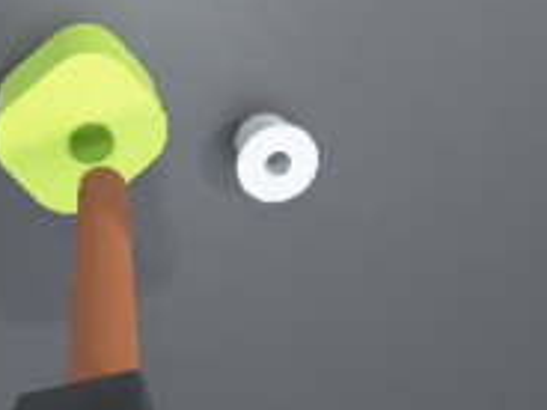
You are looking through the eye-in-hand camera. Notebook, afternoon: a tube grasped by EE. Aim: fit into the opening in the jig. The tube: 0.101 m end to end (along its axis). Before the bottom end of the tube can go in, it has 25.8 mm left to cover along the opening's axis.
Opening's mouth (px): (91, 145)
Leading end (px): (102, 188)
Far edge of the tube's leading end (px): (105, 209)
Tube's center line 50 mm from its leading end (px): (102, 310)
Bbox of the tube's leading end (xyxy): [78, 165, 126, 209]
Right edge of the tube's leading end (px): (126, 184)
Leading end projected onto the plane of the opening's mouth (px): (94, 141)
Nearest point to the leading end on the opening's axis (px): (99, 192)
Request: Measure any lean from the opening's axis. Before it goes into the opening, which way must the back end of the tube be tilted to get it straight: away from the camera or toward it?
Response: The back end must be tilted 2° away from the camera.
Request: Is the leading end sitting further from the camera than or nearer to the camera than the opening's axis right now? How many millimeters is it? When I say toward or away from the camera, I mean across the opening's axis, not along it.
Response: Nearer, 0.9 mm
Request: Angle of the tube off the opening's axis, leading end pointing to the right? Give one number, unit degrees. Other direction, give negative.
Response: 4
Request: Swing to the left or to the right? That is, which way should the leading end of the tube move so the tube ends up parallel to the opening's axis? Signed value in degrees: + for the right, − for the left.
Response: -4
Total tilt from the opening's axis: 5°
